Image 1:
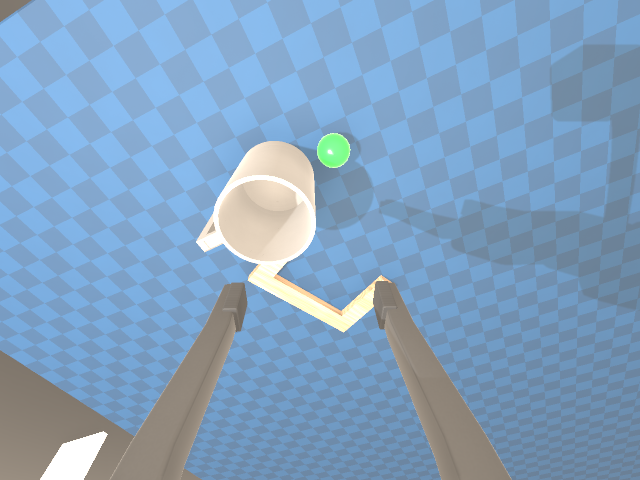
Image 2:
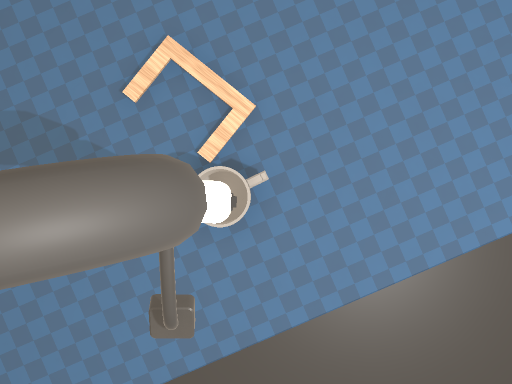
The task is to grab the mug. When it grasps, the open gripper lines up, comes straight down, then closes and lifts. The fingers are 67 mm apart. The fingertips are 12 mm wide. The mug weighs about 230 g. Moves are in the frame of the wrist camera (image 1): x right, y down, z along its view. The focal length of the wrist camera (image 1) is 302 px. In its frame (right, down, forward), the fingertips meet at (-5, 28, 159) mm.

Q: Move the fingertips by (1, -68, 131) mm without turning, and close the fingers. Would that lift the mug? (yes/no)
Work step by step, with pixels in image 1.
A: Open fingertips: (280, 197) and (350, 197)
Their height above the table: 35 mm
Way in: clear.
The fingers overlap it by 63 mm from their tips.
Width at the pads: 5 mm
Once gripped, the pads press on it head-on.
Weight: about 230 g
Center of mass: (267, 197), 42 mm horizontally from the middle of where it's gripped
The pads can hold that.
Answer: yes

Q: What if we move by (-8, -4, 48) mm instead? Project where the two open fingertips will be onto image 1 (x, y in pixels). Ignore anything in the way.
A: (252, 275) and (350, 274)

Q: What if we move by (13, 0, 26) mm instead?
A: (277, 285) and (387, 284)

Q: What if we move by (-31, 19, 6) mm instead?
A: (191, 326) and (315, 324)

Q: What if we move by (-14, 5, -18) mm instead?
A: (207, 310) and (350, 308)

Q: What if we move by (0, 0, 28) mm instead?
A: (257, 285) and (365, 284)

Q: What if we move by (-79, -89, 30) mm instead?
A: (130, 142) and (239, 142)

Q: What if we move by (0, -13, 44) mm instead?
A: (262, 262) and (362, 261)

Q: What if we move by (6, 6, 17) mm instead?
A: (263, 297) and (378, 296)
